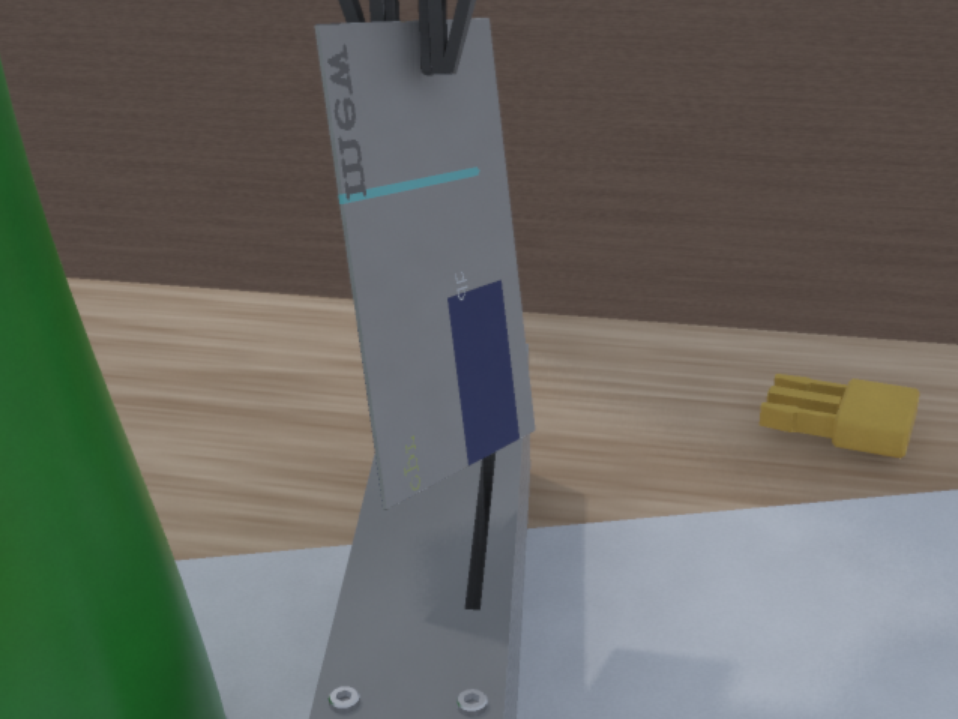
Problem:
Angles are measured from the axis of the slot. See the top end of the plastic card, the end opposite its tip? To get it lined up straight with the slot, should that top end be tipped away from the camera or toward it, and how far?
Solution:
Toward the camera, 16.7 degrees.
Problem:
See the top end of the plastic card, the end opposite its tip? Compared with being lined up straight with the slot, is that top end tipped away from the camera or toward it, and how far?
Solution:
Away from the camera, 16.7 degrees.
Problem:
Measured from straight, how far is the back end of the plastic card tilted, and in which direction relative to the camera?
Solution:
16.7°, away from the camera
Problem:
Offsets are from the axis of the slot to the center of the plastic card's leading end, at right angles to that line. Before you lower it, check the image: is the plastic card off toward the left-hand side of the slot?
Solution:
Yes
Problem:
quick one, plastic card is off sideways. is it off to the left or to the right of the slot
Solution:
to the left
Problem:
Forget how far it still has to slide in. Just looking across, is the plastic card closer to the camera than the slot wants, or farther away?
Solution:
closer
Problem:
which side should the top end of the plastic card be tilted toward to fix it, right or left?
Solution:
right
